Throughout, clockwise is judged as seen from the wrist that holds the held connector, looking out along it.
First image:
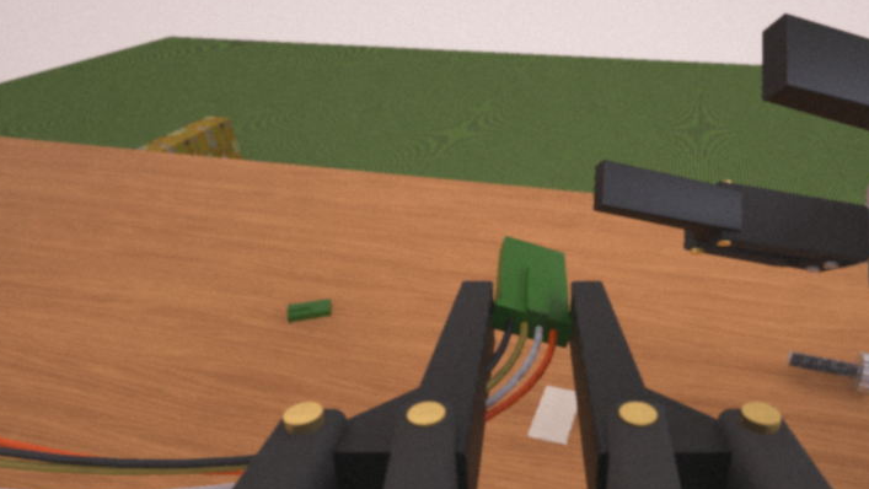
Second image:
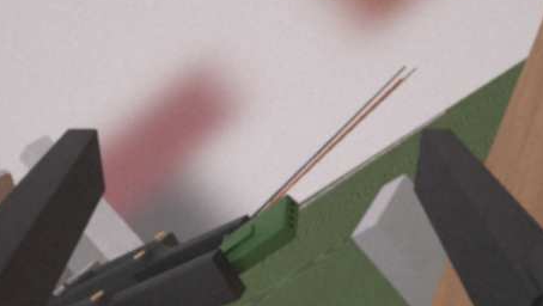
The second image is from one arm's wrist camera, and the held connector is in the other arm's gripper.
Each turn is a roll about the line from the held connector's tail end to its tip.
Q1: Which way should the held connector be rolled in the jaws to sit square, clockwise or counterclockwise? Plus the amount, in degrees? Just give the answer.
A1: Counterclockwise, 19 degrees
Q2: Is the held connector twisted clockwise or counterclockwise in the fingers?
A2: Clockwise
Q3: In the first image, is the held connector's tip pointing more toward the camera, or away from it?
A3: Away
